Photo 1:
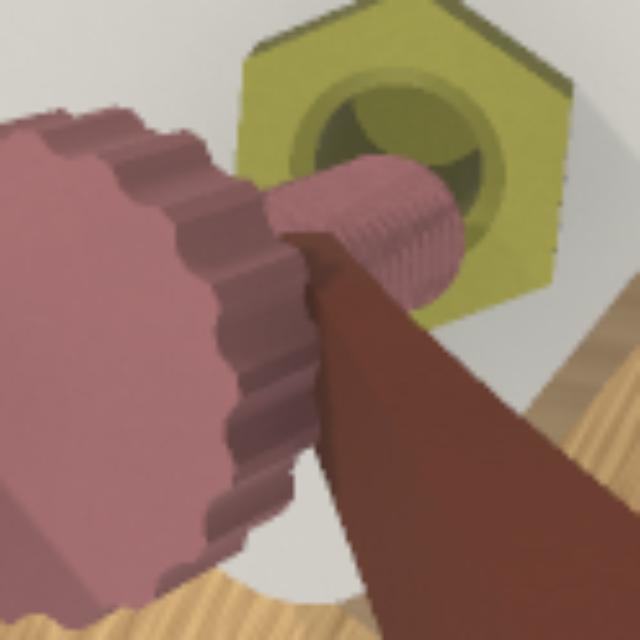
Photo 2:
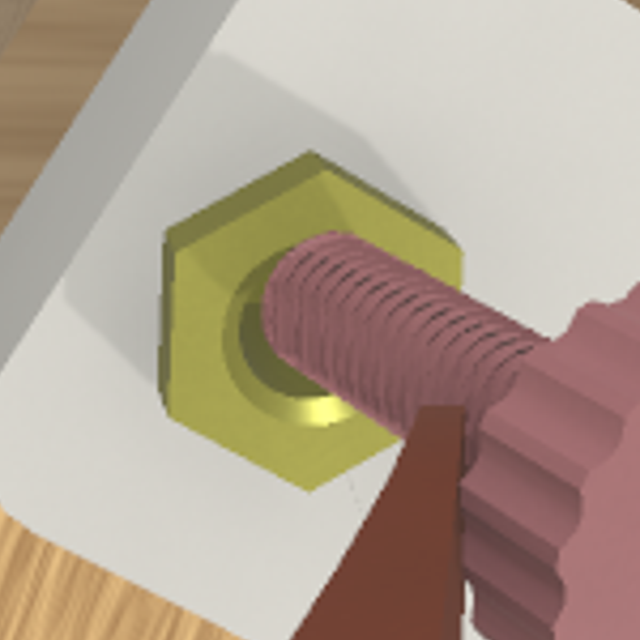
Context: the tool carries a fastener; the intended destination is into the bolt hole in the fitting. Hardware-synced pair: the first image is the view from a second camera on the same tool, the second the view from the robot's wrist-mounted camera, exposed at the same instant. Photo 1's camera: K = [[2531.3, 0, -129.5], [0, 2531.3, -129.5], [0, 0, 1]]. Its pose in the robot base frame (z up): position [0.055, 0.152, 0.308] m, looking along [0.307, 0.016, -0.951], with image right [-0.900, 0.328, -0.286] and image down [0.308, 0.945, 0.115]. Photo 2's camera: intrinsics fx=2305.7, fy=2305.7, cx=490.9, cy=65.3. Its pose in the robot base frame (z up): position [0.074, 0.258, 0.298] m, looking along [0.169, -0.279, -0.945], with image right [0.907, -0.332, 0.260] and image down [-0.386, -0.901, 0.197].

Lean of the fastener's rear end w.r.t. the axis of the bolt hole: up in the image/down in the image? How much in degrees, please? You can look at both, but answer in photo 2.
Down, 2.9°
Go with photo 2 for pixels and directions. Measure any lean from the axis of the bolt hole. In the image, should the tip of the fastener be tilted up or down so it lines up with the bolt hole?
down
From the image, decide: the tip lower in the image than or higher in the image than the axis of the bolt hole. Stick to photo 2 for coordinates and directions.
Higher
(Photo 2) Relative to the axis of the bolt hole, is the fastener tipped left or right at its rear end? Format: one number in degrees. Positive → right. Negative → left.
19.1
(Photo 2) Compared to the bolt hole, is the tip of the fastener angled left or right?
Left.
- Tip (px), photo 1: (393, 231)
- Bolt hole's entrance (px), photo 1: (396, 170)
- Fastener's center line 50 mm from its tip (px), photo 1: (35, 370)
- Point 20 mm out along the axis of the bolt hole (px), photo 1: (370, 238)
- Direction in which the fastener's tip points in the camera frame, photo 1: [0.58, -0.05, 0.81]
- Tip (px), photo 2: (321, 299)
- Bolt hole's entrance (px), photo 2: (317, 333)
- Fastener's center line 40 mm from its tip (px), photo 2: (620, 477)
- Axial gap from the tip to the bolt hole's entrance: 3.0 mm
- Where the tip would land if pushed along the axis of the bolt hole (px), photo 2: (315, 288)
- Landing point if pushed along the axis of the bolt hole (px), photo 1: (396, 221)
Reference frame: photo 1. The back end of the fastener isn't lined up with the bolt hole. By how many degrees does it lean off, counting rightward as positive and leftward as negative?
-19.1°
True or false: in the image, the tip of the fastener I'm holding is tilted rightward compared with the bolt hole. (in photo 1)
True
